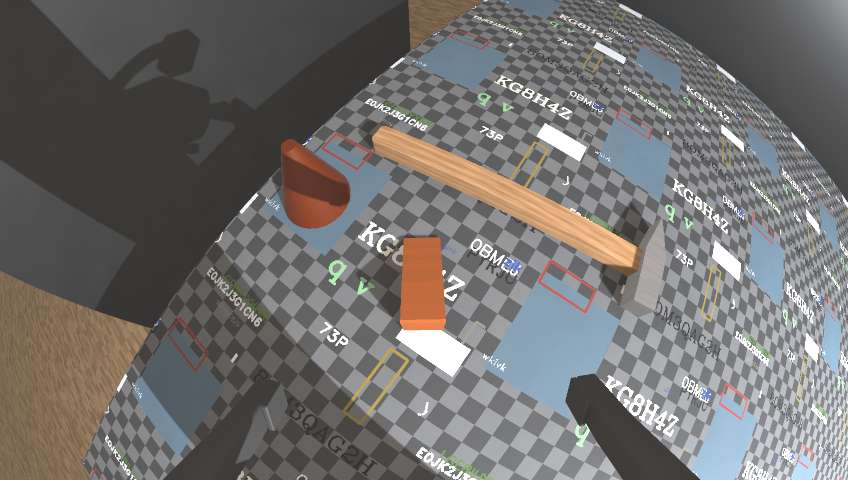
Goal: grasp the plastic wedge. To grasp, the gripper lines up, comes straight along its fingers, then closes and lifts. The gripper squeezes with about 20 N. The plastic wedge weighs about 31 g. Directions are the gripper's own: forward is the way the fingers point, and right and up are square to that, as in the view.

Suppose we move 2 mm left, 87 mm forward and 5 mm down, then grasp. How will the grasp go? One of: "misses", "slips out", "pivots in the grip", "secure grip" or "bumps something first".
misses

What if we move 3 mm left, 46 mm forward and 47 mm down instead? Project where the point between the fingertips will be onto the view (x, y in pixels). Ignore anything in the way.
(420, 413)

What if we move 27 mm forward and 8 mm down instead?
(426, 374)
